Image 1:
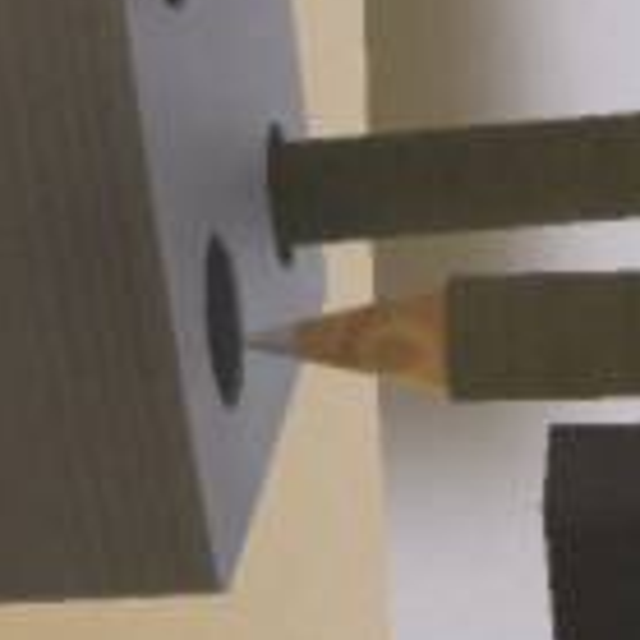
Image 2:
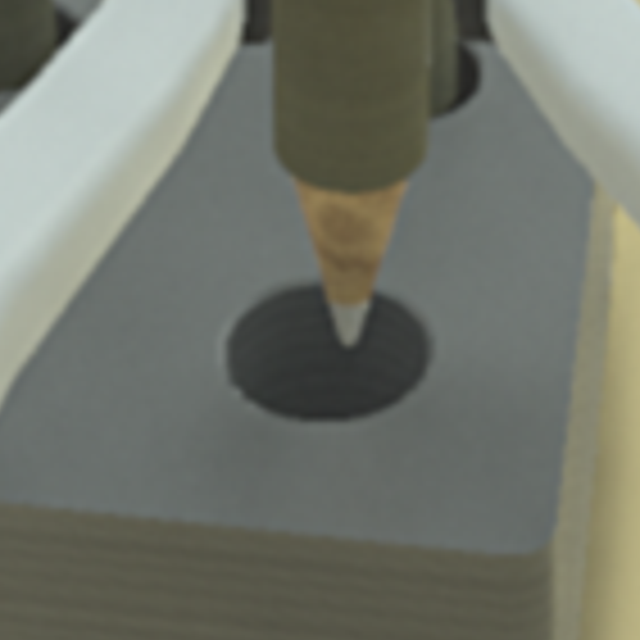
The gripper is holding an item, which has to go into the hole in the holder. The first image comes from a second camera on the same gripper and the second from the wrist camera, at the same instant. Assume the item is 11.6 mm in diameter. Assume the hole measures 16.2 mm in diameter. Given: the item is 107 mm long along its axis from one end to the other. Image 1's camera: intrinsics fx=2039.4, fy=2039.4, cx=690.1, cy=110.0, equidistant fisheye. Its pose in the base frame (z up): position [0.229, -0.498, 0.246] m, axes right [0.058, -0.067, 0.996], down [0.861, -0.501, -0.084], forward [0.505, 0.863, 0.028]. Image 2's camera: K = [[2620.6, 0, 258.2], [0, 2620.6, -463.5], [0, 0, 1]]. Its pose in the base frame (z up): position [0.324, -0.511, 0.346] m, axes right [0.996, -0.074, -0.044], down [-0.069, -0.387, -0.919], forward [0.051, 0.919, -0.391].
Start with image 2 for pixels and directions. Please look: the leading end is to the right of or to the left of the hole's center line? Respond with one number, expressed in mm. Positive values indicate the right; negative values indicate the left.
1.8
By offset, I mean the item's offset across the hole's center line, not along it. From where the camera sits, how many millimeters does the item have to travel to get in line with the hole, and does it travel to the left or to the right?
1.8 mm, to the left
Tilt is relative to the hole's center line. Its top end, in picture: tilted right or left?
right
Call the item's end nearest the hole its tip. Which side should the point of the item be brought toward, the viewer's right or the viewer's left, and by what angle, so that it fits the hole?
The viewer's right, 2°
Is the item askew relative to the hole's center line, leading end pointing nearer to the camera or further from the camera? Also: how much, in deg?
Further, 3°
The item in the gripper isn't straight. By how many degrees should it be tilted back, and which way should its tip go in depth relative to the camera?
3°, tip toward the camera
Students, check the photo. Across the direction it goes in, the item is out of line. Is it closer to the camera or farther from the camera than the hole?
Closer
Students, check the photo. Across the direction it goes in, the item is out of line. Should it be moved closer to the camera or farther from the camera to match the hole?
Farther
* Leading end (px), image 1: (245, 341)
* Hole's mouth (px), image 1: (225, 318)
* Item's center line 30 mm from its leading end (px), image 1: (569, 336)
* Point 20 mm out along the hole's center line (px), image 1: (439, 302)
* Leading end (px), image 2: (348, 338)
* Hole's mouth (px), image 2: (326, 346)
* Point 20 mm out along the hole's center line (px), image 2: (317, 134)
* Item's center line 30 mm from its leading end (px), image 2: (351, 25)
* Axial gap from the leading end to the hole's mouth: 1.7 mm
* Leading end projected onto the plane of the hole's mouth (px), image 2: (349, 356)
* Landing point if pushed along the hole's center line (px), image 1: (226, 342)
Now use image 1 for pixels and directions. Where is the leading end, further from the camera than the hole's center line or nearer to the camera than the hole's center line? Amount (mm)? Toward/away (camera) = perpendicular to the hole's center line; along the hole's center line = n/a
Nearer, 0.2 mm
